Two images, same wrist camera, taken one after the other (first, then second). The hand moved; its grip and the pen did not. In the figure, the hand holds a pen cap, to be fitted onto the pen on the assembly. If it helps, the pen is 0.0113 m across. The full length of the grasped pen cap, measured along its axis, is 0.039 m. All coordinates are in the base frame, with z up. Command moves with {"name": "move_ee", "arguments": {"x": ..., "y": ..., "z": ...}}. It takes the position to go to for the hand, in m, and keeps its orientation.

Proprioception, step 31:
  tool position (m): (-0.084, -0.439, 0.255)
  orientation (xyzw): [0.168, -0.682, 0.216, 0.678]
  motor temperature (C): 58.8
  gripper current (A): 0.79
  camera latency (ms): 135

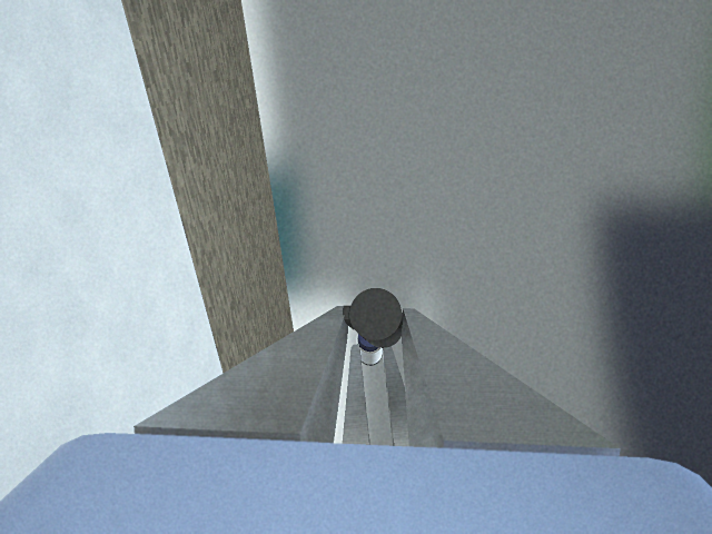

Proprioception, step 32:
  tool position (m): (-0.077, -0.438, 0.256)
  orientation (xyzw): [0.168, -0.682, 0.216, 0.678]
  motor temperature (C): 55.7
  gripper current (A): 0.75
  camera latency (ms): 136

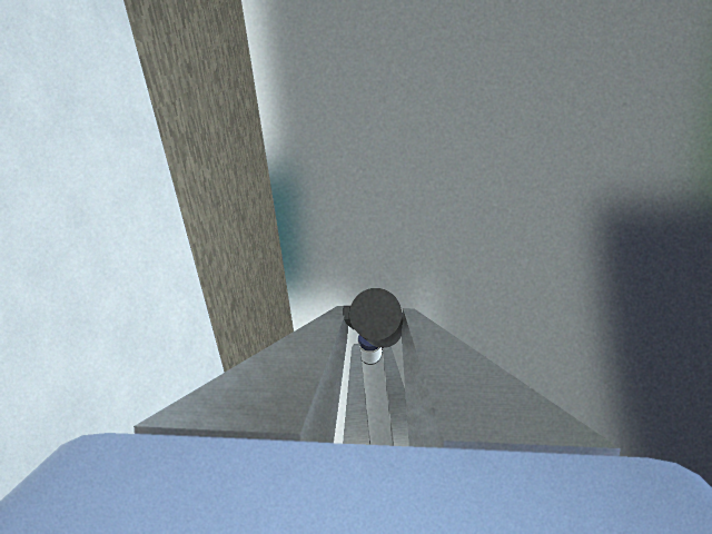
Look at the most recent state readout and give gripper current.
0.75 A
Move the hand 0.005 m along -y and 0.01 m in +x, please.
{"name": "move_ee", "arguments": {"x": -0.067, "y": -0.443, "z": 0.256}}
